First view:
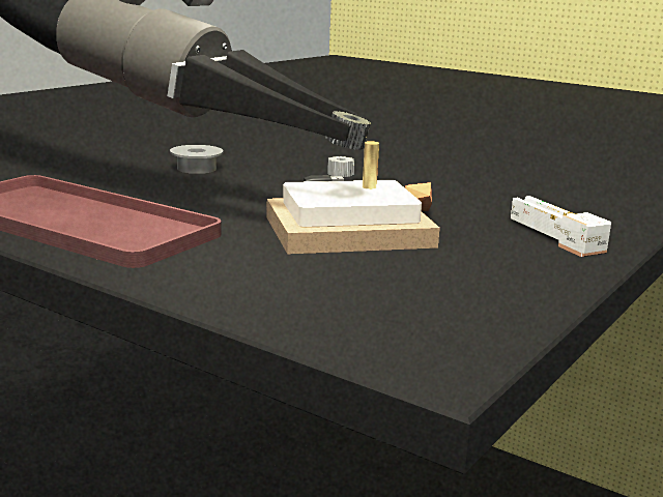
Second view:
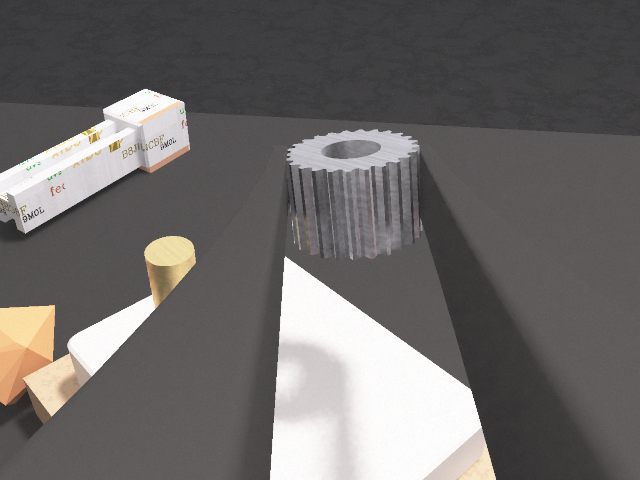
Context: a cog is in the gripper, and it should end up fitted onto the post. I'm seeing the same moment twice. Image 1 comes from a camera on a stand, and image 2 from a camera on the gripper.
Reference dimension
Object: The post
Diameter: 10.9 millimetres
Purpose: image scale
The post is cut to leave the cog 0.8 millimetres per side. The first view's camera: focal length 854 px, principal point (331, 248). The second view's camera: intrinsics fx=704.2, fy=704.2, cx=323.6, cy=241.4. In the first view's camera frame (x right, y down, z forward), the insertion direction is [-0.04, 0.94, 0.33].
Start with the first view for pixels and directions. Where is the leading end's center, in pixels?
(344, 142)

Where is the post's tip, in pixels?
(372, 142)

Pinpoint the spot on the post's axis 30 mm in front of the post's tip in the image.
(374, 102)

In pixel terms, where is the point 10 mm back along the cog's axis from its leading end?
(348, 129)

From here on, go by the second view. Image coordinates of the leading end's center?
(357, 231)

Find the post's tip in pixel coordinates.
(169, 250)

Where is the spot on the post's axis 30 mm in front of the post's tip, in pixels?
(149, 130)

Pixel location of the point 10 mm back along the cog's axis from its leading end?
(353, 188)

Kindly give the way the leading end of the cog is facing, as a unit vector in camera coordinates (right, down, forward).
[0.09, 0.90, 0.42]

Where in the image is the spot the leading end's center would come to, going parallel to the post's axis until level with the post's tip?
(356, 256)

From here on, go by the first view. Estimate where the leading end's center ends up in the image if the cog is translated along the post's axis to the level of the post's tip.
(343, 152)

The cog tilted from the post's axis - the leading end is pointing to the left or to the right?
left

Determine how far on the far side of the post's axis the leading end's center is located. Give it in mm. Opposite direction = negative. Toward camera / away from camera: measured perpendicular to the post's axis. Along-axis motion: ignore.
-36
